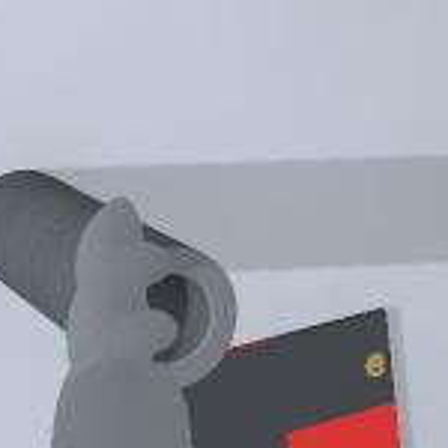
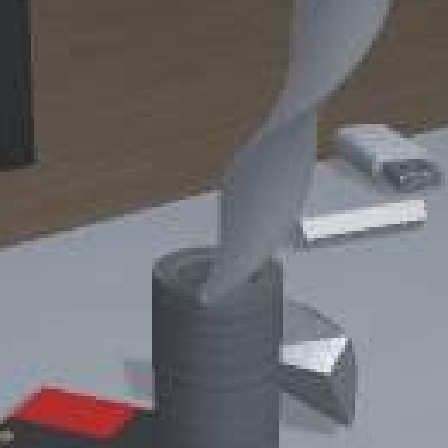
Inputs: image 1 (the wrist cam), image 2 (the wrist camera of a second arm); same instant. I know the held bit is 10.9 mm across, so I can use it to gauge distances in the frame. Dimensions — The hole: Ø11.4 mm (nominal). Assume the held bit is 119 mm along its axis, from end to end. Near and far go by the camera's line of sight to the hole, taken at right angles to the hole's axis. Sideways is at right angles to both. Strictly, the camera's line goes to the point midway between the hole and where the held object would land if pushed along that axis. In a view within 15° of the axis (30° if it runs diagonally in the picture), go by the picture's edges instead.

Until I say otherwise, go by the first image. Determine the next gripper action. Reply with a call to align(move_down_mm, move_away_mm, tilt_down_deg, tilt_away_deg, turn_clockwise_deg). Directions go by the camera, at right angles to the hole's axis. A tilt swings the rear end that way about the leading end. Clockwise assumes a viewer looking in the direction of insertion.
align(5.5, 12.6, -12, 17, 0)
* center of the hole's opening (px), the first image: [170, 319]
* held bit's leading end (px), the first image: [123, 239]
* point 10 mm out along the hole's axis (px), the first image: [202, 339]
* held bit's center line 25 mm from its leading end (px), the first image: [122, 292]
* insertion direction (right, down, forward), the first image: [-0.41, -0.13, 0.90]
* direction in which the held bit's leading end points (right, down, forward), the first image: [-0.06, -0.15, 0.99]
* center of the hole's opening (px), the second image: [216, 270]
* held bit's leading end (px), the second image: [222, 290]
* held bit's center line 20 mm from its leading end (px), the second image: [273, 165]
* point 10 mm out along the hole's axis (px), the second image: [217, 204]
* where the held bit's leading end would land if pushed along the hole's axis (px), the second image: [221, 309]
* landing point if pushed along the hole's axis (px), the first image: [115, 235]
